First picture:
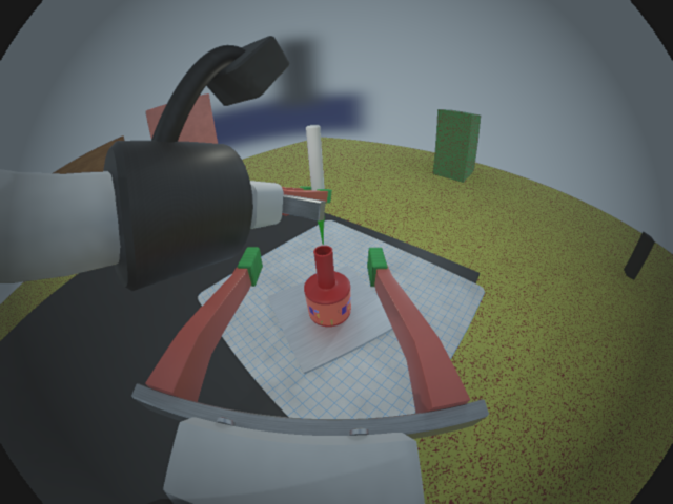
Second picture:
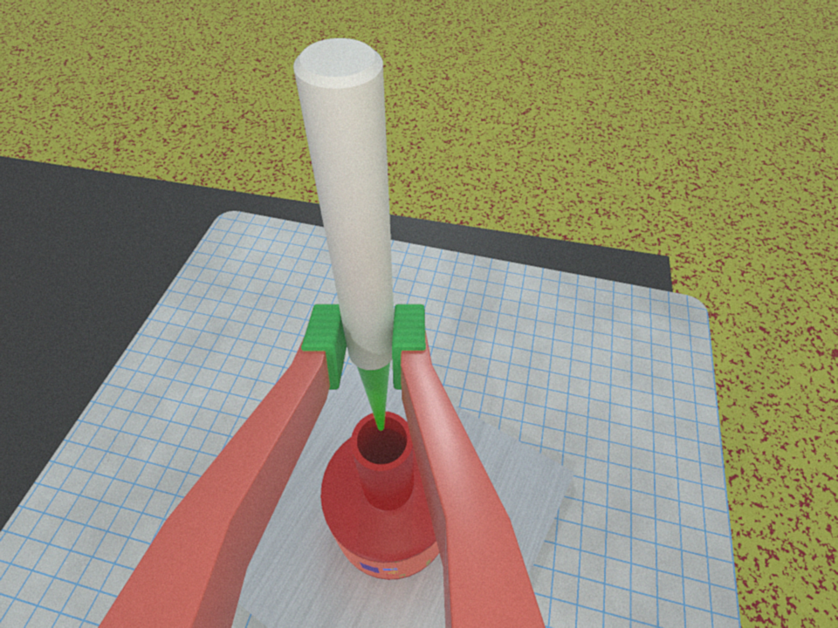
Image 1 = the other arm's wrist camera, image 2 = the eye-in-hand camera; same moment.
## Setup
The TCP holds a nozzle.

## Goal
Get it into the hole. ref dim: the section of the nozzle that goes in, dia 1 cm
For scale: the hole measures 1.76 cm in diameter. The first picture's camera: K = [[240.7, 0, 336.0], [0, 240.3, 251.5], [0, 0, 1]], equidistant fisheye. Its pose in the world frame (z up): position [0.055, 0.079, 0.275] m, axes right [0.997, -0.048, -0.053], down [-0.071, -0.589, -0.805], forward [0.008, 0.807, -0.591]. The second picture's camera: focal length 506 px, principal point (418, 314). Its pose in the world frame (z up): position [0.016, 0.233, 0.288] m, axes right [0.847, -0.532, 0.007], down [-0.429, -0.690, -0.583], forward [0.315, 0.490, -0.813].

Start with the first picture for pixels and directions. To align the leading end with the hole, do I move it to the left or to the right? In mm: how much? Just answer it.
1 mm left
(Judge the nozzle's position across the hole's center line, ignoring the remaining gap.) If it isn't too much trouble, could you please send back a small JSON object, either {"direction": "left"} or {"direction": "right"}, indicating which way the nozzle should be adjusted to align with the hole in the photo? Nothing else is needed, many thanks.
{"direction": "left"}
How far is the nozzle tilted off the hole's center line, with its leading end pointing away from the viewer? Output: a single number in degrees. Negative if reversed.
0
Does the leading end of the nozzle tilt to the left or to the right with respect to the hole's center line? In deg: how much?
0°
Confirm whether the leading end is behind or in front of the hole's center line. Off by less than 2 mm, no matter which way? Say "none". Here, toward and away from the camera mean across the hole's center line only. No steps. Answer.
none
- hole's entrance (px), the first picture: (323, 250)
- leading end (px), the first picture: (323, 244)
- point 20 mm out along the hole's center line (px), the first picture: (321, 235)
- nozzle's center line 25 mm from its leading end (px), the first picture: (321, 224)
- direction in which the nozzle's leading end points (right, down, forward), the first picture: [0.05, 0.80, 0.59]
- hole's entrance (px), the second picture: (382, 439)
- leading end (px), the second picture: (381, 427)
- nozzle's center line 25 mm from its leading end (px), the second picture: (377, 393)
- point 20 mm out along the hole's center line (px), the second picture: (378, 415)
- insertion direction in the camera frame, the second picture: [-0.01, 0.58, 0.81]
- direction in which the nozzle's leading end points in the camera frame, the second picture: [-0.01, 0.58, 0.81]
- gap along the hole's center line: 8 mm
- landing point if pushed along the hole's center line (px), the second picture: (382, 436)
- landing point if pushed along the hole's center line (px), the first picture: (323, 250)
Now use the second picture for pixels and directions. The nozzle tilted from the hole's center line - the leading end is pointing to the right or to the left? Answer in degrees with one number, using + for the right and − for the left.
0
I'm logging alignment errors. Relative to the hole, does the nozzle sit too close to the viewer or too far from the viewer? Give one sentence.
It sits too far from the viewer.
